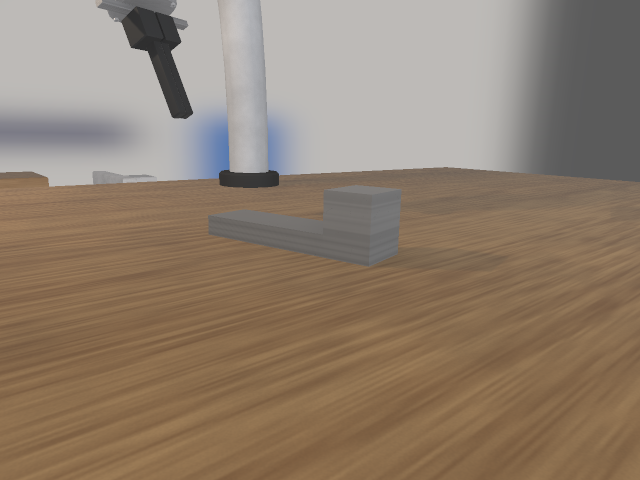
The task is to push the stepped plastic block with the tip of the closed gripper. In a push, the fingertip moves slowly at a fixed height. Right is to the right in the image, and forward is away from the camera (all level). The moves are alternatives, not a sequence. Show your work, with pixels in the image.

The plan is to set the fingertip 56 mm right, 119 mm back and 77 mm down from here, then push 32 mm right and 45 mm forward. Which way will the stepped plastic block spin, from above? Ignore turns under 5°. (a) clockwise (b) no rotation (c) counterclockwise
Center of mass: [315, 227]
Path: [220, 230] to [273, 219]
Looking along the push, its line passes 48 mm left of the center of mass.
Pushing on the left turns it clockwise.
Answer: a

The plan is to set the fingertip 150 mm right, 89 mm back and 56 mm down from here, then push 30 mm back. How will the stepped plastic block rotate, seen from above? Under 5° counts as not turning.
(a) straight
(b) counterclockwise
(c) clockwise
Center of mass: [315, 227]
Path: [357, 196] to [361, 201]
Looking along the push, its line passes 30 mm left of the center of mass.
Pushing on the left turns it clockwise.
Answer: c
